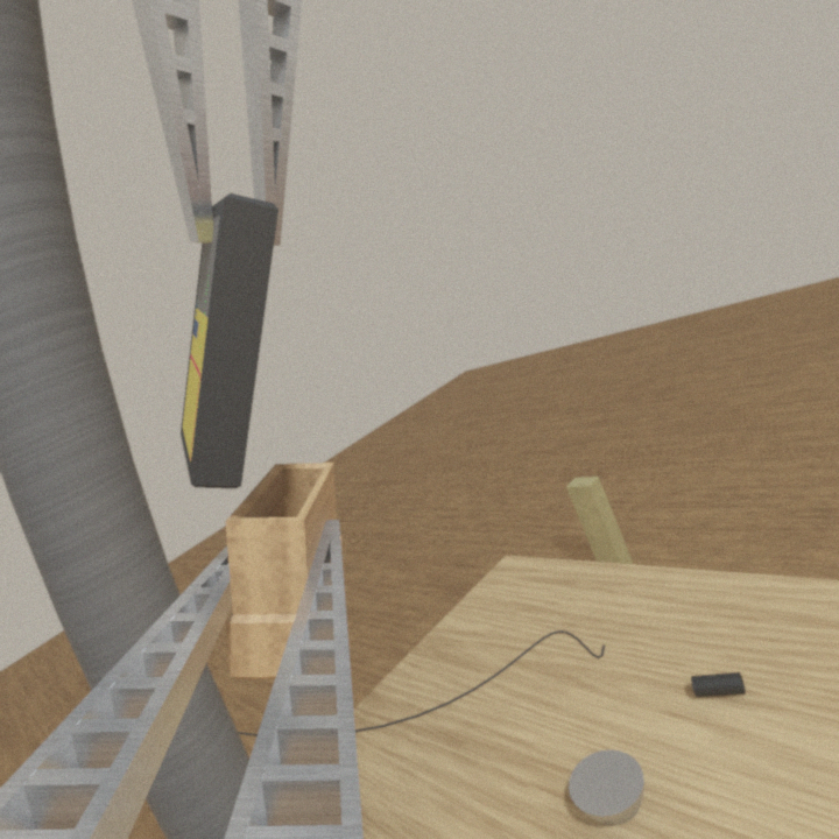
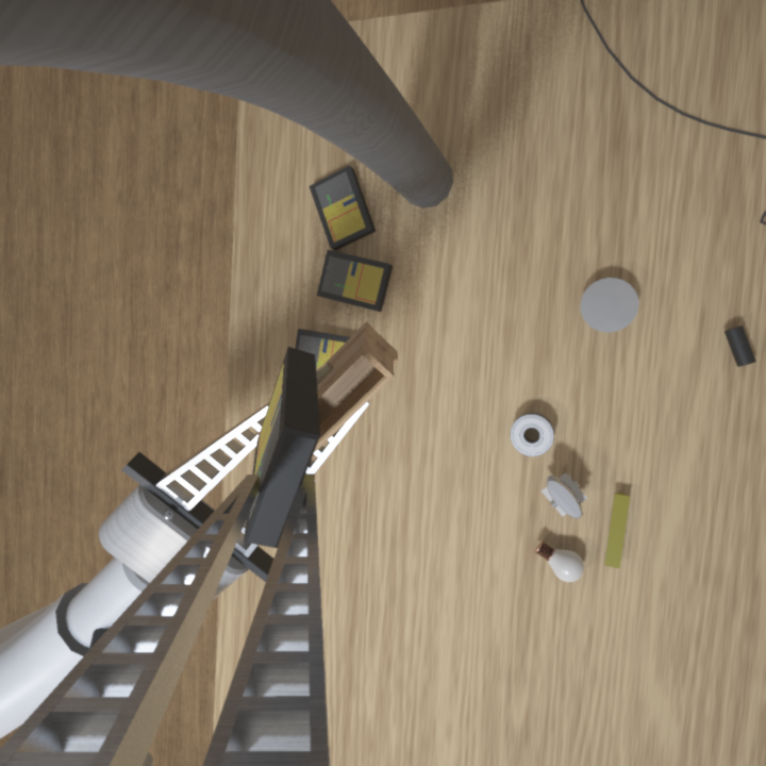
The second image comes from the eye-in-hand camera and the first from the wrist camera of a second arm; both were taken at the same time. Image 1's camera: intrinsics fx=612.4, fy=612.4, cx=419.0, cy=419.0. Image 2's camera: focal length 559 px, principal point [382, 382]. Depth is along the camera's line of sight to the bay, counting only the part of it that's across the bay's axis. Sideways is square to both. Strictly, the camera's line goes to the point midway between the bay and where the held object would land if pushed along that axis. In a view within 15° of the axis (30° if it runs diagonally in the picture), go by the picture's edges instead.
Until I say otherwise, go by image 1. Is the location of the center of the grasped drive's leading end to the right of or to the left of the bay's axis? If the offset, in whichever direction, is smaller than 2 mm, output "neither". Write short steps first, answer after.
Leading end at [207, 461], bay at [287, 487]
Gap along the axis ≈ 11.4 mm
Pushed straight in, it lands at [210, 499]
Its miss has a component of 78.0 px left
Scale that way ≈ 3.49 px/mm
Offset = 78.0 / 3.49 = 22.3 mm
=> Left
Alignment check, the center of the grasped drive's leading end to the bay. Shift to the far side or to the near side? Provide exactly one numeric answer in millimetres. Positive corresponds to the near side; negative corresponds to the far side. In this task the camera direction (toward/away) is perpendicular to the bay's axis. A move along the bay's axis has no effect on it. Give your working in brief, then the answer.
Image 1: leading end at [207, 461], bay at [287, 487]
Image 2: leading end at [285, 397], bay at [336, 402]
Let g be the gap along the axis, d the offset away from image 1's camera, and s the offset to the right in image 1
s ≈ -22.3 mm
In image 1 it looks 9.3 mm out along the axis: 0.96 g + 0.29 d + 0.02 s = 9.3
In image 2 it looks 3.3 mm out along the axis: 0.36 g - 0.91 d + 0.2 s = 3.3
Solving: g = 11.4 mm, d = -4.0 mm
=> -4.0
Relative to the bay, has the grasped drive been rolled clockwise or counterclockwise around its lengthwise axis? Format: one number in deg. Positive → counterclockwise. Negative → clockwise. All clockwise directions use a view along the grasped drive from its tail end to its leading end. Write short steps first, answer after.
Across its leading end, its midline runs from [188, 460] to [224, 462]
Matched to the bay, that would run from [190, 458] to [224, 464]
So it's rolled about 24° counterclockwise
=> 24
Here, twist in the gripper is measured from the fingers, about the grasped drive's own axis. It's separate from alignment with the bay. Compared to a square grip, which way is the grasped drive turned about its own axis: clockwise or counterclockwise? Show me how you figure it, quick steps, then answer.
Across its leading end, its midline runs from [188, 460] to [224, 462]
Square in the fingers, that would run from [190, 462] to [222, 460]
So it's rolled about 23° clockwise
=> Clockwise
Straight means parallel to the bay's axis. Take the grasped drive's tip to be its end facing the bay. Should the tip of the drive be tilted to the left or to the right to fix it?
The tip should be tilted to the right.
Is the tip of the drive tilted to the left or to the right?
The tip is tilted to the left.
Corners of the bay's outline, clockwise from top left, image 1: [282, 465], [323, 465], [294, 515], [240, 516]
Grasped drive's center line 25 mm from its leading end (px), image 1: [217, 375]
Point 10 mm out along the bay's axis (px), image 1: [285, 455]
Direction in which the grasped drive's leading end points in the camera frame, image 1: [-0.18, 0.97, 0.18]
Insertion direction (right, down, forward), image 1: [0.02, 0.98, 0.19]
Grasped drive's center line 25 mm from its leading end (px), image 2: [283, 424]
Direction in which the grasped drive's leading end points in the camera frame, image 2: [-0.13, -0.43, 0.89]
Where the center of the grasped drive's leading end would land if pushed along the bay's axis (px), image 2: [289, 388]
